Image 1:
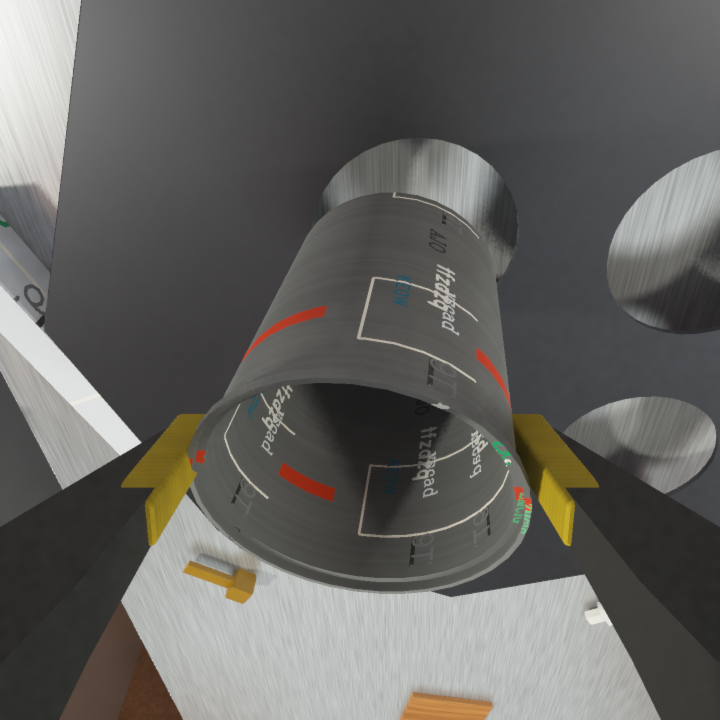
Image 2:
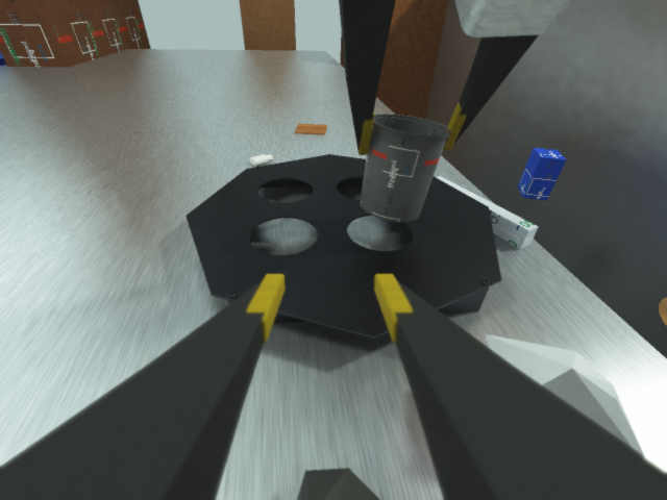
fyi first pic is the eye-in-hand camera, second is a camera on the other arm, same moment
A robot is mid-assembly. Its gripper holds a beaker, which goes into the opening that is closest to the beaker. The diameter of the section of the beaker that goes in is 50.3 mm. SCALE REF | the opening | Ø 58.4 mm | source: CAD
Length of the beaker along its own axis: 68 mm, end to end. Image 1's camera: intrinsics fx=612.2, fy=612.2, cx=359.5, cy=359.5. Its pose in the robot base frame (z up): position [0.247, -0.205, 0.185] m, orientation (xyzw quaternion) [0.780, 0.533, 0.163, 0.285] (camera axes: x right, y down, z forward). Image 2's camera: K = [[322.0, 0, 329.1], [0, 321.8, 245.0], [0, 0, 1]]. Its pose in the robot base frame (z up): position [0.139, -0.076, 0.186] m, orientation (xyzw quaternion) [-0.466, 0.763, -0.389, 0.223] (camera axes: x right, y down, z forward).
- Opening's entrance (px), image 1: (414, 241)
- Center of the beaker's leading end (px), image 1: (394, 284)
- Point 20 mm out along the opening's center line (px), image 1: (415, 277)
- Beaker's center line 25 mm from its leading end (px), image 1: (382, 347)
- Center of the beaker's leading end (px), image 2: (389, 207)
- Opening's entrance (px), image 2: (380, 230)
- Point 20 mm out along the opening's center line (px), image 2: (382, 211)
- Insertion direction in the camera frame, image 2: [-0.02, 0.80, 0.60]
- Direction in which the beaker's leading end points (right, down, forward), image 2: [-0.11, 0.83, 0.55]
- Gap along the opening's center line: 24 mm
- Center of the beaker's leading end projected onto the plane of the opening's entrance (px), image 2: (386, 230)
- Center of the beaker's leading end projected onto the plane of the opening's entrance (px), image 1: (394, 240)

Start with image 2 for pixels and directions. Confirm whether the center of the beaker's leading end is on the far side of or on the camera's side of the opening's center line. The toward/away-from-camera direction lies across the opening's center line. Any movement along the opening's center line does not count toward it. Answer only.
Far side

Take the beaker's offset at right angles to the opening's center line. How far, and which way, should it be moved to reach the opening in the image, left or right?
5 mm left

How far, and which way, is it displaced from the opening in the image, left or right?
5 mm right

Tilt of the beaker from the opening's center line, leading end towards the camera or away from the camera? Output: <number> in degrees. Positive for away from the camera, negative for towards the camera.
-4

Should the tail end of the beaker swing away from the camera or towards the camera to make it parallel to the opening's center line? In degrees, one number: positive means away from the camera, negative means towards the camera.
-4

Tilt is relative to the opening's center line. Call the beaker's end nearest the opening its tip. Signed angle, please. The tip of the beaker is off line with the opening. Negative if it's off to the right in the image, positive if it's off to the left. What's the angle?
4°

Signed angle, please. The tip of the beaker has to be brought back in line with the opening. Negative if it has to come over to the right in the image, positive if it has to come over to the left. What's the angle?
-4°
